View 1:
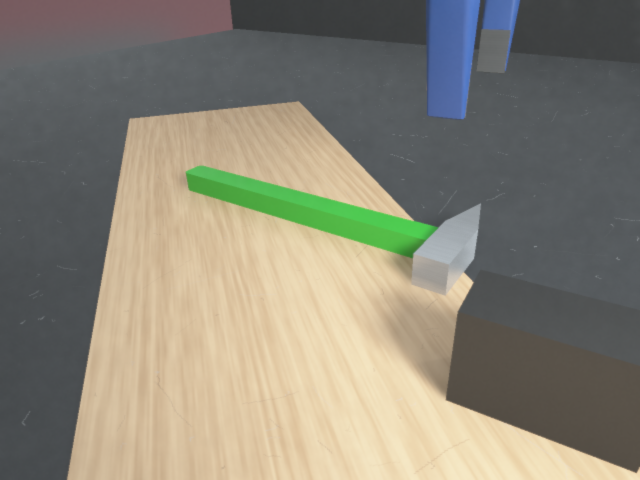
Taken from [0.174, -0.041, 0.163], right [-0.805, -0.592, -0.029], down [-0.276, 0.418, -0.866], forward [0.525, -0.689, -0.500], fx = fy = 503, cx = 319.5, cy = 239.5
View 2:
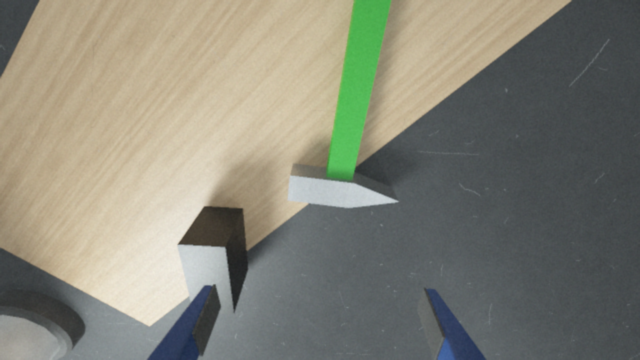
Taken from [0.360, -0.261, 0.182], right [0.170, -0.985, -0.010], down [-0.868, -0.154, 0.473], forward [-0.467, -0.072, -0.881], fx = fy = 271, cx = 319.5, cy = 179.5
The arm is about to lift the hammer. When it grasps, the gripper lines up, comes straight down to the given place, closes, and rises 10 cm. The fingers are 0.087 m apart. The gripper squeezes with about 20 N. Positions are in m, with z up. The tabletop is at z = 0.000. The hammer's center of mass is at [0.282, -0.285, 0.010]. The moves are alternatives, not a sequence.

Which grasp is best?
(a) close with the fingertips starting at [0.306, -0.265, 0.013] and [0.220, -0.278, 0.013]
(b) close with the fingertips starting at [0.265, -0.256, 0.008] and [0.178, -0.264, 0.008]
(a)

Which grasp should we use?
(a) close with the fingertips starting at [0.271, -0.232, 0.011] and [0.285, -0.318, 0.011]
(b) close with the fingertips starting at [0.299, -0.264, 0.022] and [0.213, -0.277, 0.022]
(a)

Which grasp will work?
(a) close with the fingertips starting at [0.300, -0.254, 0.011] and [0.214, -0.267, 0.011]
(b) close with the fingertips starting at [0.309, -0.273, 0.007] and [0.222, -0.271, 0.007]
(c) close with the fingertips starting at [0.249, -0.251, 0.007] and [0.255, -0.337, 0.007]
(a)
